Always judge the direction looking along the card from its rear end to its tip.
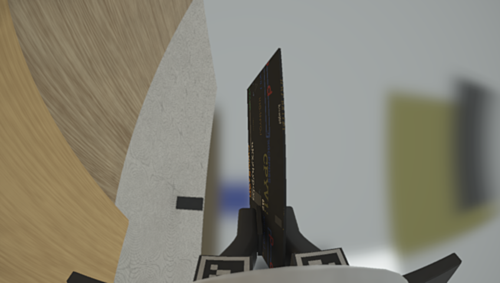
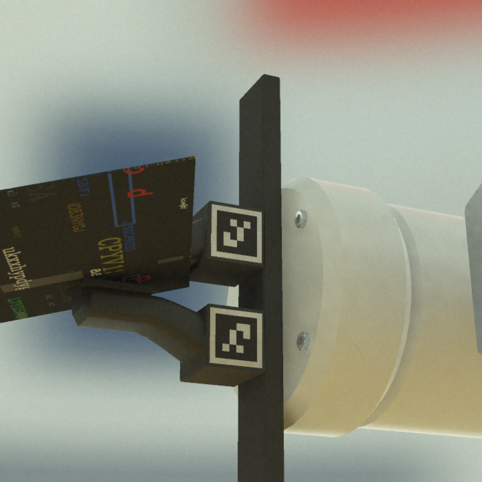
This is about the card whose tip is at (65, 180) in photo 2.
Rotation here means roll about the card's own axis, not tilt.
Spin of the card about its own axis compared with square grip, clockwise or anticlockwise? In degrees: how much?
12.7 deg clockwise
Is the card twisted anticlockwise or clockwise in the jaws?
Clockwise
